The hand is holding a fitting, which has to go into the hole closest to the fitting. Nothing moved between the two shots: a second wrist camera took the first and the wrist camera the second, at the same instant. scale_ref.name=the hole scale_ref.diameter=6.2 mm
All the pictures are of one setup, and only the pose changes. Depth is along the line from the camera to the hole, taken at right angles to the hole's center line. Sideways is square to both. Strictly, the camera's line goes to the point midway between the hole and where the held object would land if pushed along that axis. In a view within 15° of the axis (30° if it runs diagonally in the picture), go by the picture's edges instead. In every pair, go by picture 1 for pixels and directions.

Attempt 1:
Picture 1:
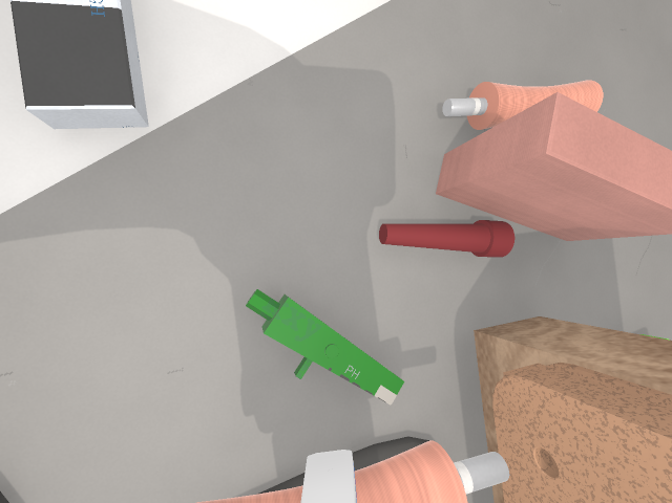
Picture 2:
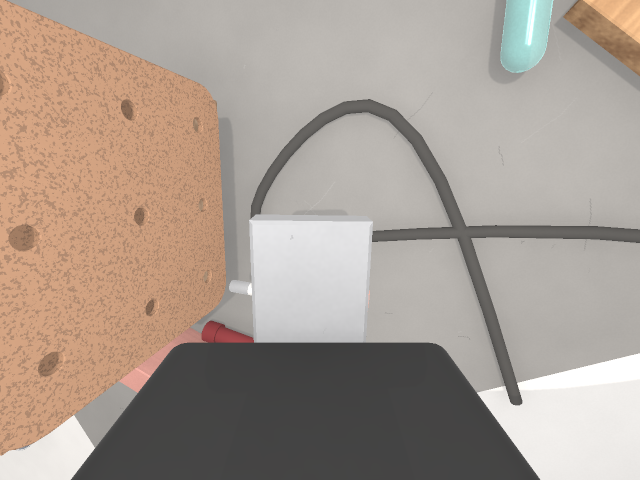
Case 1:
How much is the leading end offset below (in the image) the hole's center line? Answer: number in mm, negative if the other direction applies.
-2

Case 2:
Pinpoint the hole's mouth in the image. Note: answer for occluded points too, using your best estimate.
[545, 462]

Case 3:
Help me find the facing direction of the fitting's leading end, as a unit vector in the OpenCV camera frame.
[0.96, -0.07, 0.27]

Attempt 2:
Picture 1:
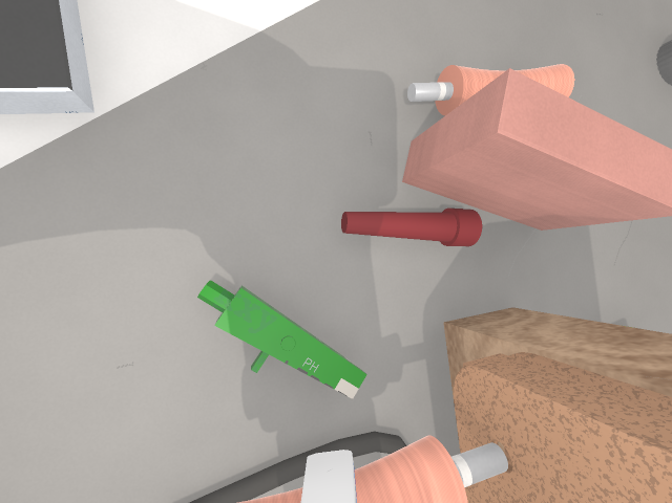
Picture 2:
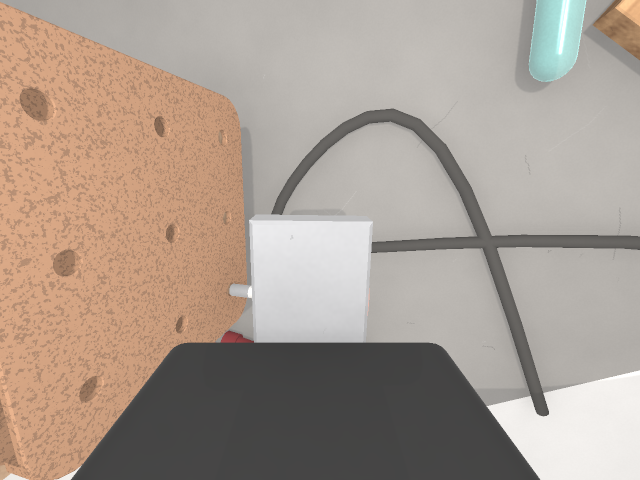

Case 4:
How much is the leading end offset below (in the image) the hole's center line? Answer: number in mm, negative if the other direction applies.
0

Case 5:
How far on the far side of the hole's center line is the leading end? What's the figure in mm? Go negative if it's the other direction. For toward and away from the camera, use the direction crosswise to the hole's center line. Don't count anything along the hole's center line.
0

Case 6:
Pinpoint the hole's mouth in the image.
[500, 455]

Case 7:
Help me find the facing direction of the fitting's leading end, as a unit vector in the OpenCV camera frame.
[0.95, -0.12, 0.27]

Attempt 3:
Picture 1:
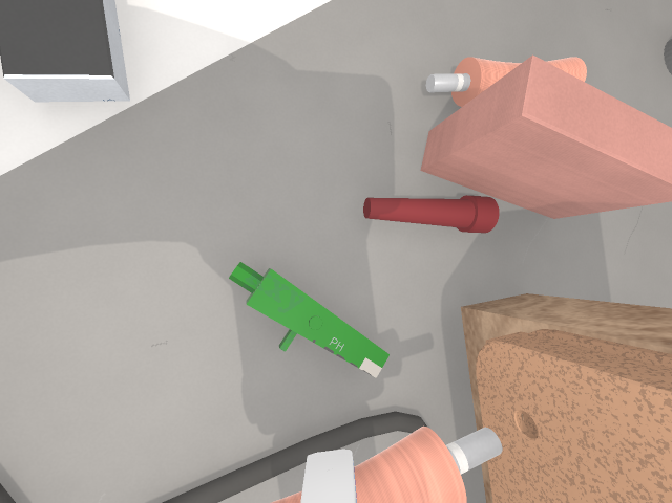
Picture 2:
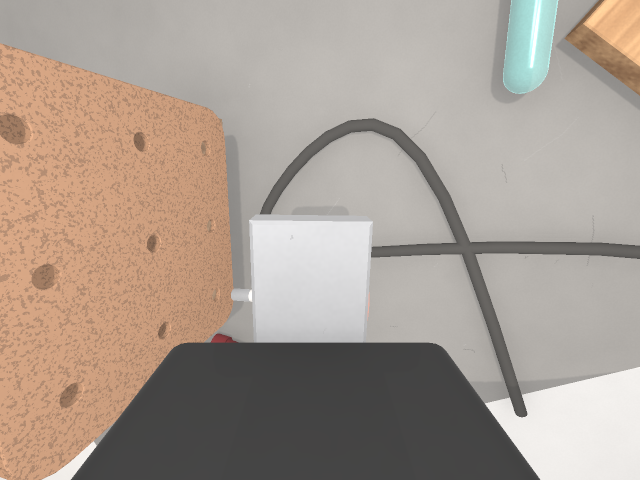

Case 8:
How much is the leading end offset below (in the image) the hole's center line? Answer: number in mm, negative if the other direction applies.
1

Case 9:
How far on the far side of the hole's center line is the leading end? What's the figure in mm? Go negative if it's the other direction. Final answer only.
1

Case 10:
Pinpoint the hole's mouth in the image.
[525, 424]

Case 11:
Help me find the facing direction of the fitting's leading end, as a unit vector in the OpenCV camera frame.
[0.93, -0.20, 0.31]

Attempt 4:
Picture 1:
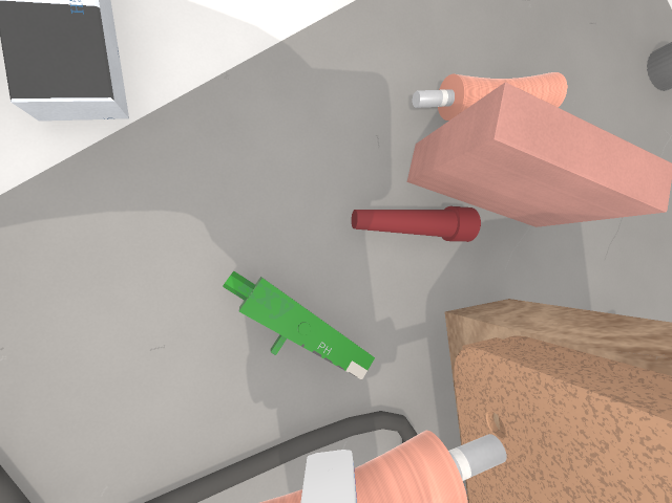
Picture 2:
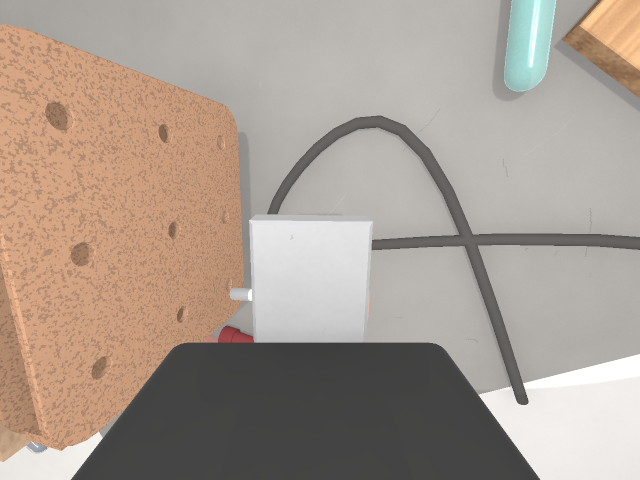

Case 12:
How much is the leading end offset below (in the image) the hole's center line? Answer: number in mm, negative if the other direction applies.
4

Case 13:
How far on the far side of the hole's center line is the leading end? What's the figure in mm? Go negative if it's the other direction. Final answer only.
-7

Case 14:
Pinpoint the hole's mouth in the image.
[495, 424]

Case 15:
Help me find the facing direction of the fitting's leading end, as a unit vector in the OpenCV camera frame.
[0.95, -0.18, 0.28]

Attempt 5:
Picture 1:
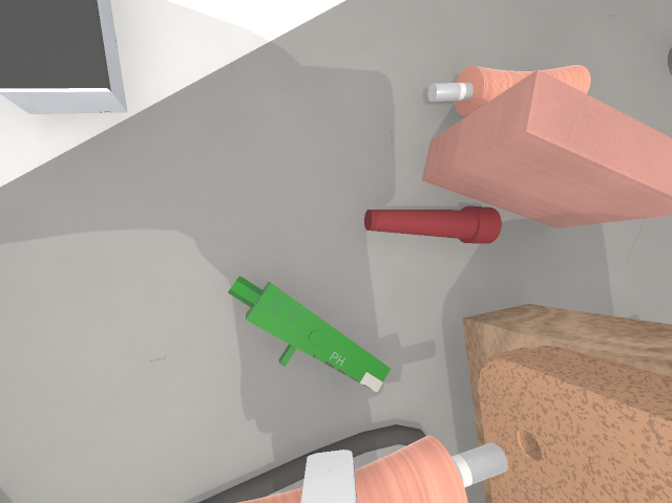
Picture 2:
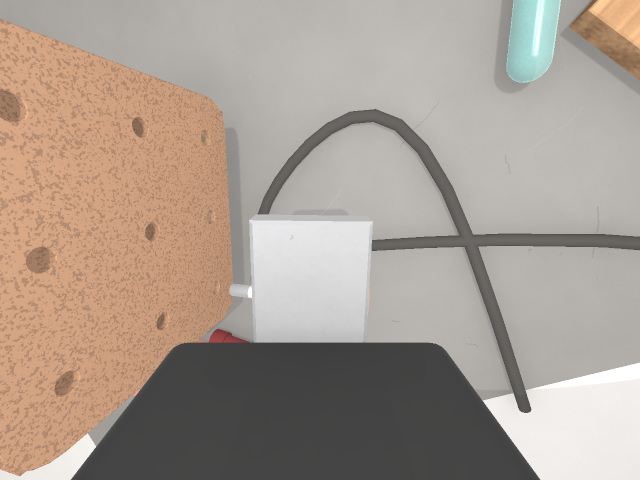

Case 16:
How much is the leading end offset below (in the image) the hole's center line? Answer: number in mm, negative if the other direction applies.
0

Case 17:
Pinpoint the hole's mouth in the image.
[529, 445]

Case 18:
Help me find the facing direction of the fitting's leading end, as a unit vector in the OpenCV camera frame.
[0.95, -0.12, 0.27]

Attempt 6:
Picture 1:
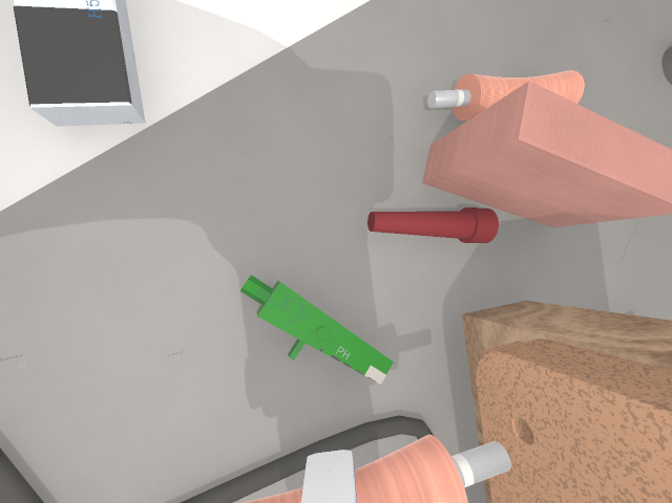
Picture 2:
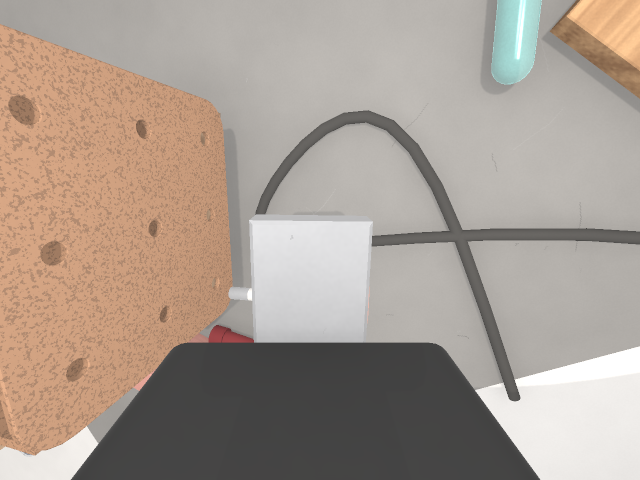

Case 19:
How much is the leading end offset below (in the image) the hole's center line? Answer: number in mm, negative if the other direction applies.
3

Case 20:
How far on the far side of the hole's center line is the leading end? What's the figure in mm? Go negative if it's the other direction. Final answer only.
-6

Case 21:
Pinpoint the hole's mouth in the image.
[522, 430]

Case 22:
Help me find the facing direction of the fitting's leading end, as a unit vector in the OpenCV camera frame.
[0.96, -0.15, 0.24]
